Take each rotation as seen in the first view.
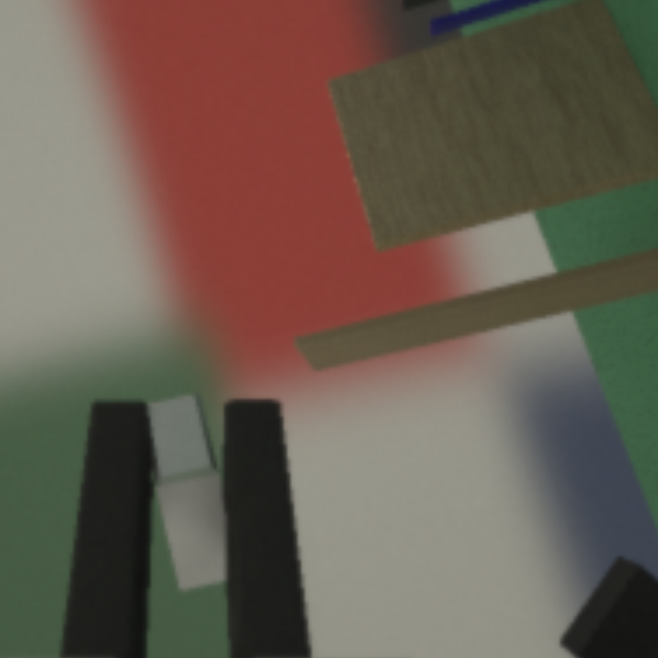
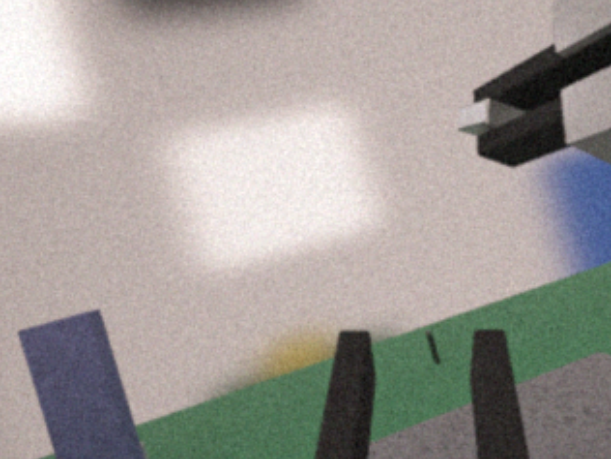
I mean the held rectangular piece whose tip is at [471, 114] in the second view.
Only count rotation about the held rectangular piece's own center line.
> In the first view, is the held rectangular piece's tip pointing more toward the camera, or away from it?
away

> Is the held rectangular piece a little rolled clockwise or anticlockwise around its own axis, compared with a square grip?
anticlockwise
